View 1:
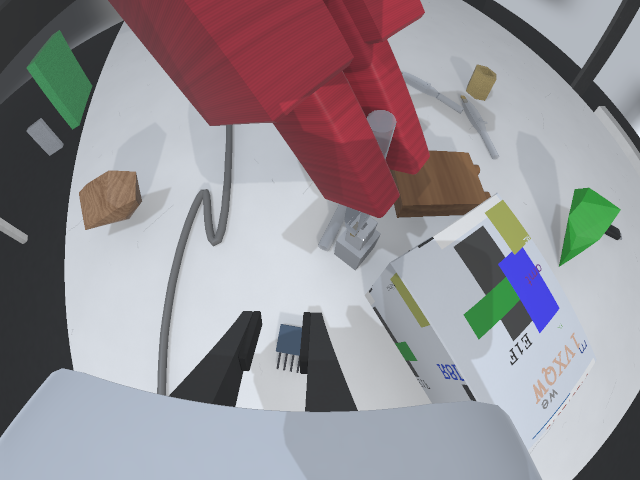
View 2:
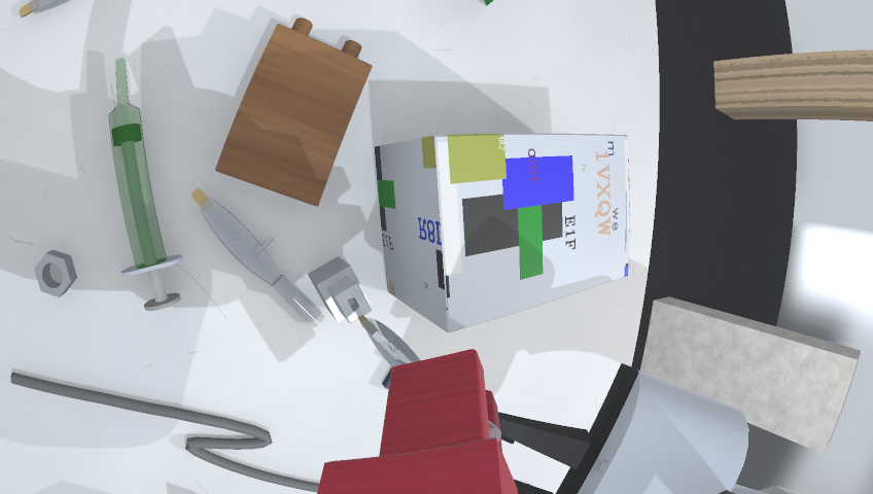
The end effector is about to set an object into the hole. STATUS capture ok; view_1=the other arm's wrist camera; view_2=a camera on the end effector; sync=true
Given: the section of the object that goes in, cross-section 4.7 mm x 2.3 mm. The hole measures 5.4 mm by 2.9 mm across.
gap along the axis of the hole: 1 mm
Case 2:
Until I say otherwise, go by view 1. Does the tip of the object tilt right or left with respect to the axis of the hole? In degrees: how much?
1° right
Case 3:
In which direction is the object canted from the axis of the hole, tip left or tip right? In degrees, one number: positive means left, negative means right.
-1
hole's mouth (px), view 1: [363, 225]
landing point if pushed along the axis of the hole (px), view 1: [354, 234]
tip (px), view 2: [361, 319]
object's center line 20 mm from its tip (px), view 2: [384, 341]
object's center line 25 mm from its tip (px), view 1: [359, 212]
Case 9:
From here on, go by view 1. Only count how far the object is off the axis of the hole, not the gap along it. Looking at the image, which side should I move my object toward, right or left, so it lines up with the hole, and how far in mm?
Right, 3 mm
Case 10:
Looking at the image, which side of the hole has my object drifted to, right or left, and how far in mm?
Left, 3 mm
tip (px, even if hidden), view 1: [354, 233]
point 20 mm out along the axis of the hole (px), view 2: [371, 321]
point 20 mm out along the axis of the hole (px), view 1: [370, 203]
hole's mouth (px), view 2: [353, 304]
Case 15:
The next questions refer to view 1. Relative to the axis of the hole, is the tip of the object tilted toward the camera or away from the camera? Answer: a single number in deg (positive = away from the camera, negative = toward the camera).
+6
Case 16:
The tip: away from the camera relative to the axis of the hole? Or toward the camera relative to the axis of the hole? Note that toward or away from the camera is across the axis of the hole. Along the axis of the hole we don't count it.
toward
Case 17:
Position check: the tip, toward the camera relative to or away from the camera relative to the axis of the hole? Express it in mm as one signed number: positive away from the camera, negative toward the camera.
-6
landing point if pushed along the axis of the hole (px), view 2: [360, 318]
